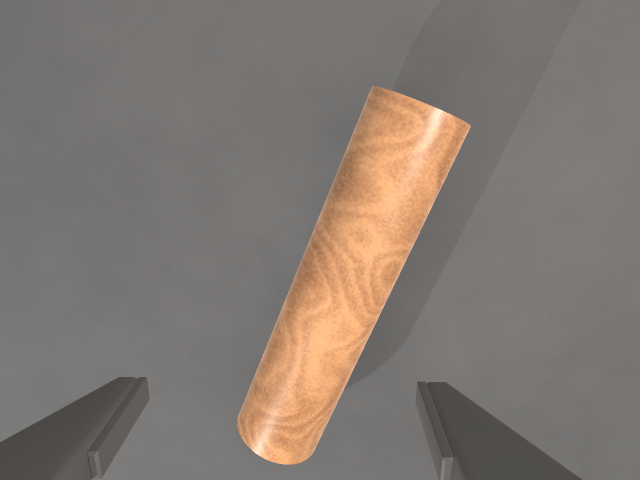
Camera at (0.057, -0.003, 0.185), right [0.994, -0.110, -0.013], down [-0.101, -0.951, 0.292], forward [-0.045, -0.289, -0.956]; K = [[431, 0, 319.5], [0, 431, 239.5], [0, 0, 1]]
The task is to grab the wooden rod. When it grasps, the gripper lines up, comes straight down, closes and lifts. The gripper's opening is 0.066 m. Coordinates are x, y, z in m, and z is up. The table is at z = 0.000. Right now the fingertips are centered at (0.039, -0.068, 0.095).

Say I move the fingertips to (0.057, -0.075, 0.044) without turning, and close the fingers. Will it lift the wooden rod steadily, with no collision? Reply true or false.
false
